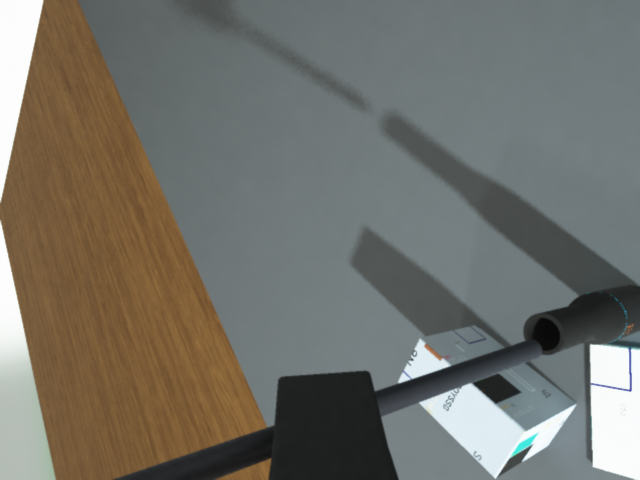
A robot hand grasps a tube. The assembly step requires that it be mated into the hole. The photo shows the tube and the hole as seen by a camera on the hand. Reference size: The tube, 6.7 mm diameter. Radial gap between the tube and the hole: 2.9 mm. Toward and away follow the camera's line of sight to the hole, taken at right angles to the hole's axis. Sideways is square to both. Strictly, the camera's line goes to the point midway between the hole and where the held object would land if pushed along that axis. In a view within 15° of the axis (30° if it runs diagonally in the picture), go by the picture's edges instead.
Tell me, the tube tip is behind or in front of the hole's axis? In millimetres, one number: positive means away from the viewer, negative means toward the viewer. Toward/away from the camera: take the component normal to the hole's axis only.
-1
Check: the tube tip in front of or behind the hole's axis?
In front
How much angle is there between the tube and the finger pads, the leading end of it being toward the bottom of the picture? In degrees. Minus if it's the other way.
+9
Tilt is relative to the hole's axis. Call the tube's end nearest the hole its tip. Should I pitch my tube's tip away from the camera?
Yes.
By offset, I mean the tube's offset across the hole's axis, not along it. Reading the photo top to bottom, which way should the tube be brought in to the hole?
Toward the top
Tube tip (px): (533, 348)
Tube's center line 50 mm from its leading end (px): (434, 383)
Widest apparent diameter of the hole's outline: 36 px
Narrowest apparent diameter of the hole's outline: 31 px
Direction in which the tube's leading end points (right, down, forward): [0.82, -0.08, 0.57]
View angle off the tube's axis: 36°
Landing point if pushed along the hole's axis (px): (551, 342)
